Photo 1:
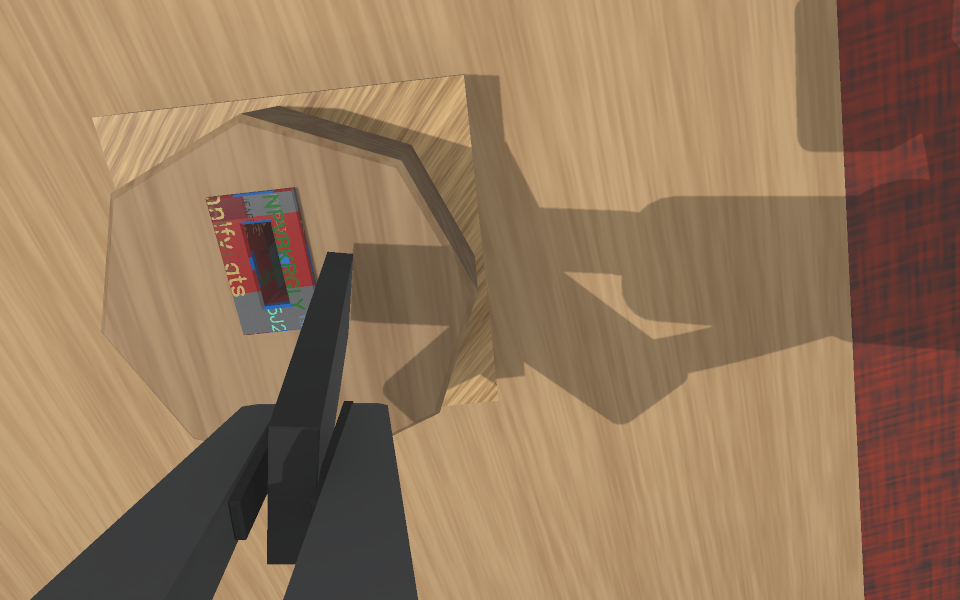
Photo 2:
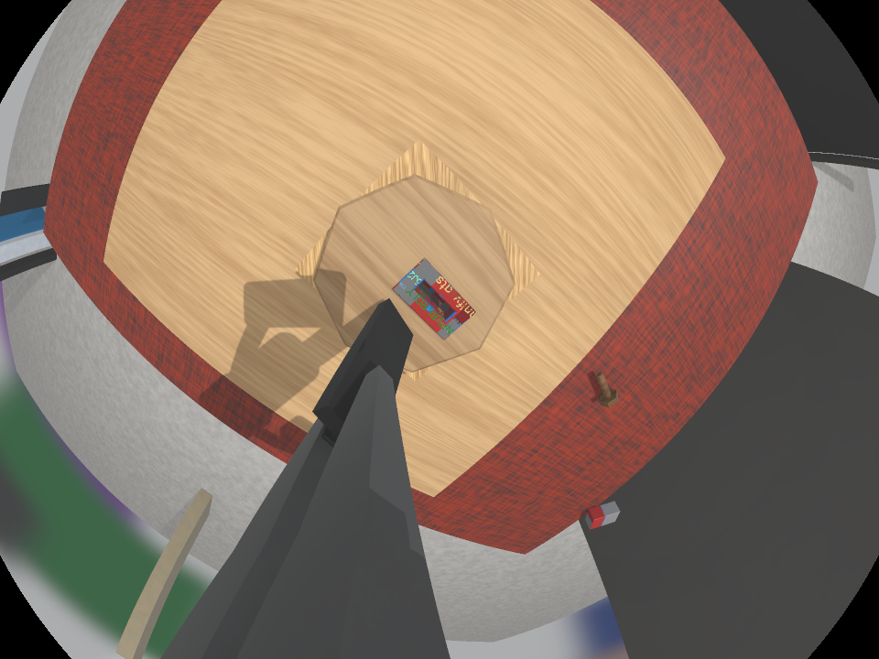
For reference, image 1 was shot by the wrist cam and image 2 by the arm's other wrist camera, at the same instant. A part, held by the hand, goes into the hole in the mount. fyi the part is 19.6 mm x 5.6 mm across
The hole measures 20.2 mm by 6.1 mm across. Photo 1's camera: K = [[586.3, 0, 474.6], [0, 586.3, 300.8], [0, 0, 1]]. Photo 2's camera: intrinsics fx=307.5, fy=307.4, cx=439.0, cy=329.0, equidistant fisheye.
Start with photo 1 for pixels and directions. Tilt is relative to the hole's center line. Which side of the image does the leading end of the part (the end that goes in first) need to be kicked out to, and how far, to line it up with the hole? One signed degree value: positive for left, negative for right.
-7°
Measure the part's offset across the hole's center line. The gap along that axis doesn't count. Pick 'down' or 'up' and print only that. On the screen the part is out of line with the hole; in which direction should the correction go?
up
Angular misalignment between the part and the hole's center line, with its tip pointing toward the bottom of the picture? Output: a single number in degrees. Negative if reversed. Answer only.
1
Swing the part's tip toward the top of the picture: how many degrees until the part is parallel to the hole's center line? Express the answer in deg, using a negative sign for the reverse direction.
1
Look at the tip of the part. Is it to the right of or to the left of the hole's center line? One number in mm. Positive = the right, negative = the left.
17.2
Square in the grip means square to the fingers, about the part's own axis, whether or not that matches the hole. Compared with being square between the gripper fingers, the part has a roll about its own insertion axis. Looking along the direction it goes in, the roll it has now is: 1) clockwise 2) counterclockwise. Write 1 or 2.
1
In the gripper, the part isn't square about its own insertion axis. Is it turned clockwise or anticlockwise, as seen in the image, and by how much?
clockwise, 7°
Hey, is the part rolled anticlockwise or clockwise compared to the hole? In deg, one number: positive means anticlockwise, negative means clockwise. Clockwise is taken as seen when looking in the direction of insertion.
-14
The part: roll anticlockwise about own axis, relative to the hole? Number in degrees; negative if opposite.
-14
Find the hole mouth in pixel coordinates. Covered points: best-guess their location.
(266, 265)
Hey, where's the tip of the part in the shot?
(338, 294)
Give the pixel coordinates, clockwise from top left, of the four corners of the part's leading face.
(327, 251), (353, 253), (348, 334), (323, 332)
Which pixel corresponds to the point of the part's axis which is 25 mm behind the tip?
(327, 340)
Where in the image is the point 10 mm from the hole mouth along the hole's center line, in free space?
(252, 280)
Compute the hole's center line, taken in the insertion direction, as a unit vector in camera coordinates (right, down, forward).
[-0.02, -0.37, 0.93]
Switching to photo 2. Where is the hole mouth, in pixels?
(434, 301)
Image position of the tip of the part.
(396, 319)
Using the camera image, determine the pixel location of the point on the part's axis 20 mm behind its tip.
(386, 341)
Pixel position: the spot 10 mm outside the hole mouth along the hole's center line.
(434, 307)
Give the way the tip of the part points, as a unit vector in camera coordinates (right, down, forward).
[0.06, -0.44, 0.90]
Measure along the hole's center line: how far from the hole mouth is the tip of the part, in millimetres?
5.8 mm
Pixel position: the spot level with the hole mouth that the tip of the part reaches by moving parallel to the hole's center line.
(397, 315)
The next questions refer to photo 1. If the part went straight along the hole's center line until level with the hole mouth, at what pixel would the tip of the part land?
(343, 285)
